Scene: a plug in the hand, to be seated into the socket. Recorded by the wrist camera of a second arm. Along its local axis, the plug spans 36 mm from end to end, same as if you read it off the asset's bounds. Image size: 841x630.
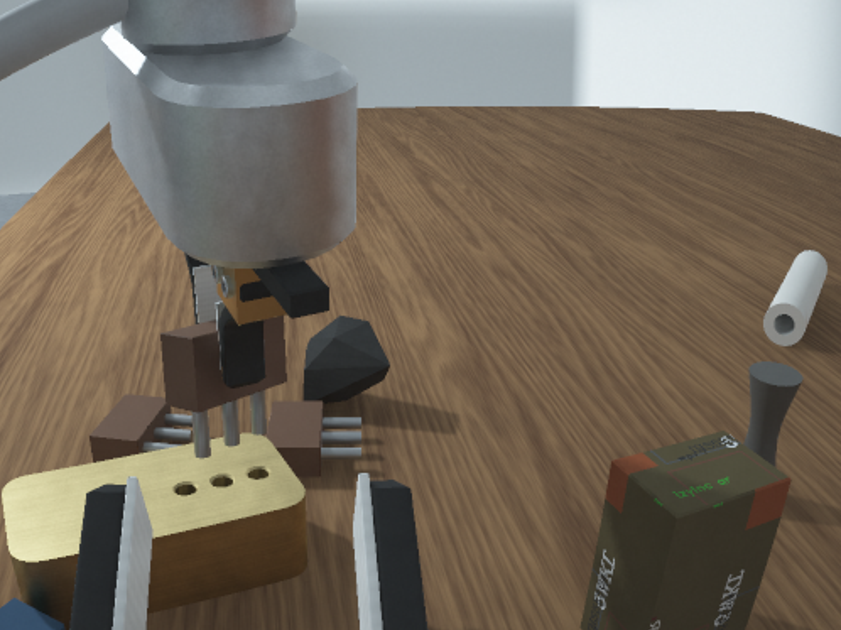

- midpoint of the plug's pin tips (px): (232,443)
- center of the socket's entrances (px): (222,480)
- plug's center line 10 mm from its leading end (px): (229,411)
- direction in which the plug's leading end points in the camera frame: [0.04, 0.98, 0.18]
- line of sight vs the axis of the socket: 58 deg

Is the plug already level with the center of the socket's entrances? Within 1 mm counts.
no
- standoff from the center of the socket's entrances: 19 mm
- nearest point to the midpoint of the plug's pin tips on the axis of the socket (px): (217,427)
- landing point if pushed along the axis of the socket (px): (236,498)

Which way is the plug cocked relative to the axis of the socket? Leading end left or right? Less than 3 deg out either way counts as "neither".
neither

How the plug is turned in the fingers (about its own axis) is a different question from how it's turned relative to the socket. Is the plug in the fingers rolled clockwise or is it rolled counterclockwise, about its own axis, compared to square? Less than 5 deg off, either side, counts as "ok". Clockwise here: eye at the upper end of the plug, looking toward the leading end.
counterclockwise

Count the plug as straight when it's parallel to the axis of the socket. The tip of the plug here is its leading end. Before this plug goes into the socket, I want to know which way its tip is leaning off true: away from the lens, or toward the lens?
Toward the lens

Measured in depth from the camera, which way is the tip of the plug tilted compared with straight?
Toward the camera

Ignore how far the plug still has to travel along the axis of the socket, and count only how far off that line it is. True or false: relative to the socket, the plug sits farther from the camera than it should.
False

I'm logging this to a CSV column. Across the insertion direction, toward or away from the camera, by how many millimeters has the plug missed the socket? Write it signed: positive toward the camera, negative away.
11

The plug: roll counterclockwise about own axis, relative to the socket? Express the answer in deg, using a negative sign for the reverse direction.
30

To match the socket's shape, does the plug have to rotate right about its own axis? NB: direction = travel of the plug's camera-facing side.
no
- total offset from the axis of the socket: 12 mm
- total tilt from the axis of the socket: 11 deg
